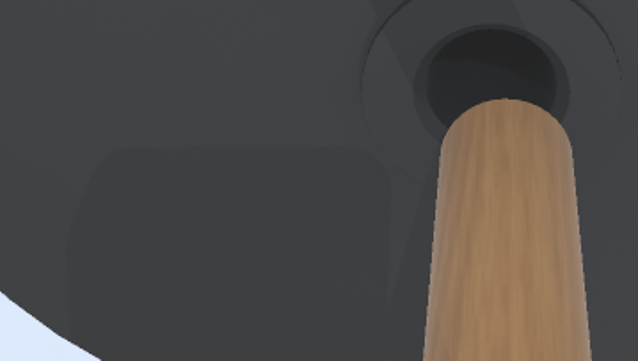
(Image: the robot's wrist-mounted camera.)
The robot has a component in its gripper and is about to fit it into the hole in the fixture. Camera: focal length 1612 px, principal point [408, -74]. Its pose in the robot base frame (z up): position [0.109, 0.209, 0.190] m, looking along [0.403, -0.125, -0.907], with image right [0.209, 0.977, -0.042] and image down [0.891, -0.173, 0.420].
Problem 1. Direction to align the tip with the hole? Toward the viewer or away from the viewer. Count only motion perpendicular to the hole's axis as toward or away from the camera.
Toward
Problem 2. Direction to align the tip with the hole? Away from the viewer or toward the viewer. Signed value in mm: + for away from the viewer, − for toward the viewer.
-4.5
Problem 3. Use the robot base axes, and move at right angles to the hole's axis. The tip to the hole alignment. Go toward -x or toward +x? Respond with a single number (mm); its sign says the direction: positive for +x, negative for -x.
-4.7
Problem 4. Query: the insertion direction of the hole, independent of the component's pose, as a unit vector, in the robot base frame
[0.00, 0.00, -1.00]
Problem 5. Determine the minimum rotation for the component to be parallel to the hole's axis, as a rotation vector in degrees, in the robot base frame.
[1, 7, 0]
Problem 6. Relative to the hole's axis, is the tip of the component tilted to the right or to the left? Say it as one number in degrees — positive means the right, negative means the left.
1
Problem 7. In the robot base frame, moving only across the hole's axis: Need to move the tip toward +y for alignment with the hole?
No
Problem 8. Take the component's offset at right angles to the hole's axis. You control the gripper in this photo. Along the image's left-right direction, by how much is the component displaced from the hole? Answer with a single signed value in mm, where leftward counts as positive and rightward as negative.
-1.5 mm
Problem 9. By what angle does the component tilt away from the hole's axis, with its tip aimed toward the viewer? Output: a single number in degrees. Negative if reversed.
-7
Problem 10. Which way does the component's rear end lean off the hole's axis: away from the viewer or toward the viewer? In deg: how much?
7 deg toward
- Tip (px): [506, 159]
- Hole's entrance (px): [491, 93]
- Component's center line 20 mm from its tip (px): [506, 253]
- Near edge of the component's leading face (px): [505, 99]
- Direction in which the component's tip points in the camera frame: [0.06, -0.31, 0.95]
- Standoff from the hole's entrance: 6.3 mm
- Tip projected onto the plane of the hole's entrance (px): [505, 128]
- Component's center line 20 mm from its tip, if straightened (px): [508, 275]
